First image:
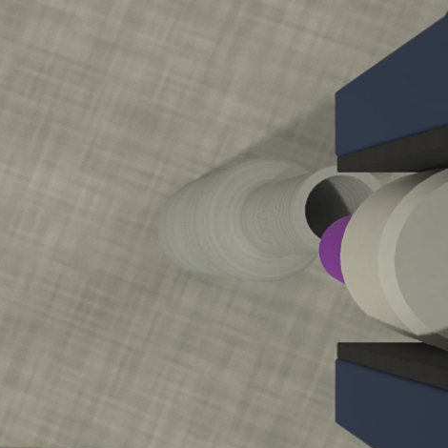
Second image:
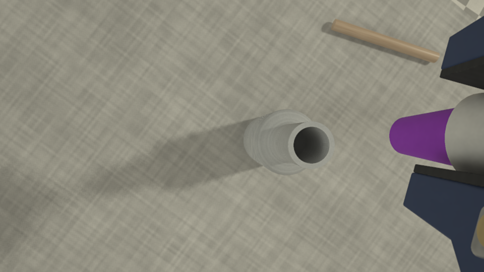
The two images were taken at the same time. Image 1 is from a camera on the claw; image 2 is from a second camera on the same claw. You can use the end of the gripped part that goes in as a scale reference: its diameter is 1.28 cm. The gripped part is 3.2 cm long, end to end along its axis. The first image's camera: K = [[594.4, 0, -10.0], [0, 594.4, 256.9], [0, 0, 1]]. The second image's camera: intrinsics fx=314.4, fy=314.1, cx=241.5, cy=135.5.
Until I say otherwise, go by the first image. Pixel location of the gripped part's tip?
[357, 250]
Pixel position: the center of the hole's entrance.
[341, 210]
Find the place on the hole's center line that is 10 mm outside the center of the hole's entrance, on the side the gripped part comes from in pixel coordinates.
[369, 206]
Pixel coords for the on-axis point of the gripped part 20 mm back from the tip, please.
[428, 255]
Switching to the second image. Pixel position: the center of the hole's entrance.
[311, 145]
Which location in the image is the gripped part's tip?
[405, 135]
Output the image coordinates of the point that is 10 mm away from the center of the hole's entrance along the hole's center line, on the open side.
[320, 146]
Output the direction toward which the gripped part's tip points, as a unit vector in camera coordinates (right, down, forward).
[-0.22, -0.02, 0.97]
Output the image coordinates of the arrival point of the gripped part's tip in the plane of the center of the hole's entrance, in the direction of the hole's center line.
[351, 135]
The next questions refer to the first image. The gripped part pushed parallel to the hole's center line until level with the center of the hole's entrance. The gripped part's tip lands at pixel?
[268, 249]
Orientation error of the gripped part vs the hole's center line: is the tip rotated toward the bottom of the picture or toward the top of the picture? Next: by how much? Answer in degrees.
Up, 1°
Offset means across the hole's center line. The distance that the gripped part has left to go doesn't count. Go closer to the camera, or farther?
Farther.
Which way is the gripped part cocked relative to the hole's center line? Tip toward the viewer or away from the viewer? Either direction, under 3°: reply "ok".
Away
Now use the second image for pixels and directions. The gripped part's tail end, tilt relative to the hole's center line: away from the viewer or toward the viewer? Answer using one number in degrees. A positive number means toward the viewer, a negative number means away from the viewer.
-8
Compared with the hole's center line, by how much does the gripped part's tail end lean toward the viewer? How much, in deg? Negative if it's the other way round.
-8
